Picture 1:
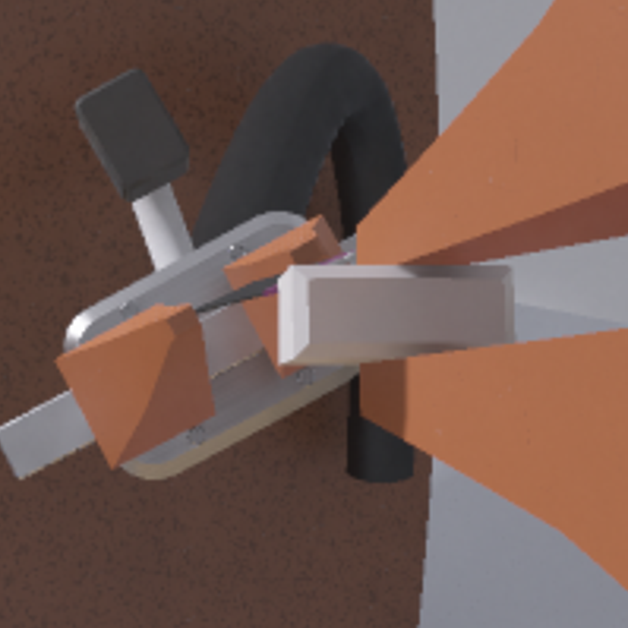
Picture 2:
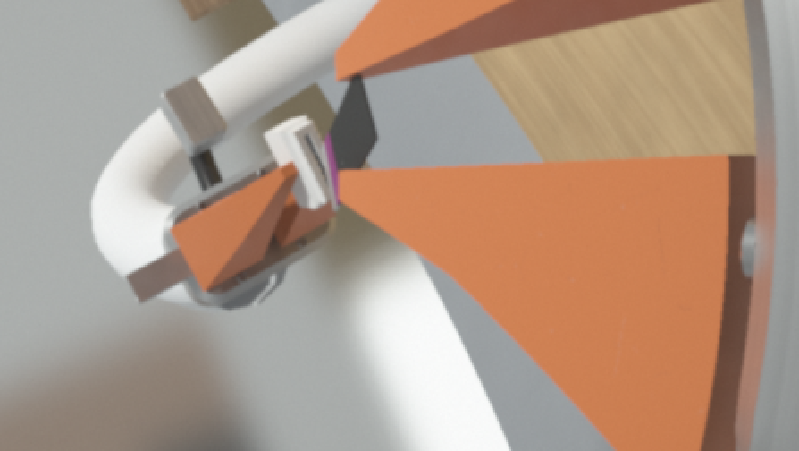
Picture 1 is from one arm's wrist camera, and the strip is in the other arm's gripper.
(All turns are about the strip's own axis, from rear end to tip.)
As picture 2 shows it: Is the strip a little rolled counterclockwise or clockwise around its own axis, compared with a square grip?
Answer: Counterclockwise
